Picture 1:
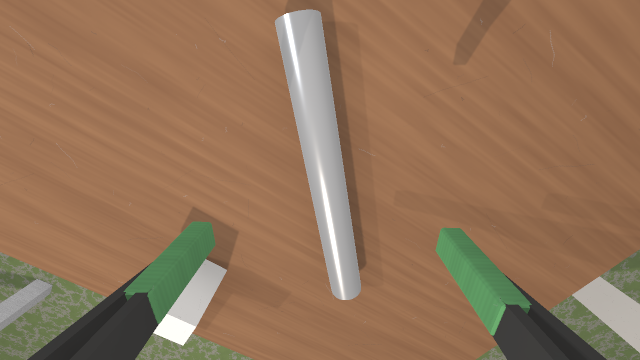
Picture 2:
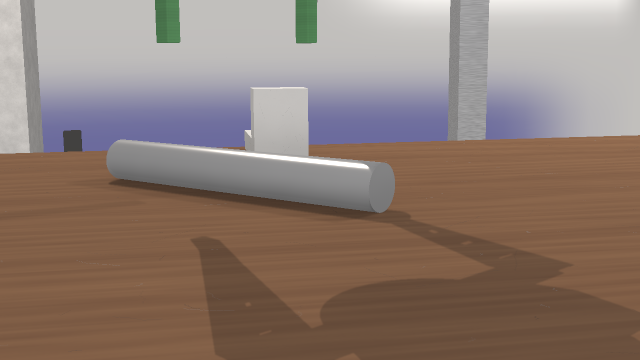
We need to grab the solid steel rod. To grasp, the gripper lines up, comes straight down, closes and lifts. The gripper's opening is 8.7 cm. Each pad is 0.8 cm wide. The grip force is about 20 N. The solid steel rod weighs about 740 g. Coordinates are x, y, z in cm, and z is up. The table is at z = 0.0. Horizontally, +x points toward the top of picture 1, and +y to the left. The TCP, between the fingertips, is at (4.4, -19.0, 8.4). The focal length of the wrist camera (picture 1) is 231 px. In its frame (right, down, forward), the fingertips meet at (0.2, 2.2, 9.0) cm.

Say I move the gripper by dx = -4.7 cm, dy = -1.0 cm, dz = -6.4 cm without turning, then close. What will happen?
It slips out of the fingers as they lift.
